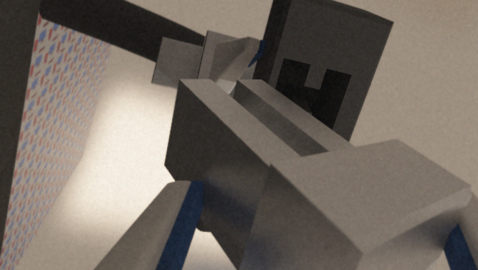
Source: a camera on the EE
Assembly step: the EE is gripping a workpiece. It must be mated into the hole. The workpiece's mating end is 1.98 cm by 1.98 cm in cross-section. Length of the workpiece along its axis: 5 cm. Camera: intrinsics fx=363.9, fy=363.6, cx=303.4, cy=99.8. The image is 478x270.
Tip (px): (213, 118)
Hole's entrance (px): (308, 99)
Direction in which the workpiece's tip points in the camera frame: [-0.63, -0.44, 0.64]
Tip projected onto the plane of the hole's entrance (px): (216, 84)
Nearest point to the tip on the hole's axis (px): (326, 134)
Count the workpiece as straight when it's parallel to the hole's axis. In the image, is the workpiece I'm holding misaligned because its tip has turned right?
No
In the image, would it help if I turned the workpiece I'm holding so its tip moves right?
Yes
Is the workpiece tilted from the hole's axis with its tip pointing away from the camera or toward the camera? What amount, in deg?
Toward, 16 degrees
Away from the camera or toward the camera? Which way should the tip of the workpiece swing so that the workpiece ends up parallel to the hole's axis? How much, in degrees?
Away, 16 degrees
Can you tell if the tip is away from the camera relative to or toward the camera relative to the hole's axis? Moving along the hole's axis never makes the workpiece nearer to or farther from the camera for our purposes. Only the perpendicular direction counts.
Toward
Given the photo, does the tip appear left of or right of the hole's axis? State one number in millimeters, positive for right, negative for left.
-24.5
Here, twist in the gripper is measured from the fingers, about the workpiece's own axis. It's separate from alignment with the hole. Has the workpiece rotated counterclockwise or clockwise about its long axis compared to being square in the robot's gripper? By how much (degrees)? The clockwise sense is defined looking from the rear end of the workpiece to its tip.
Clockwise, 22 degrees
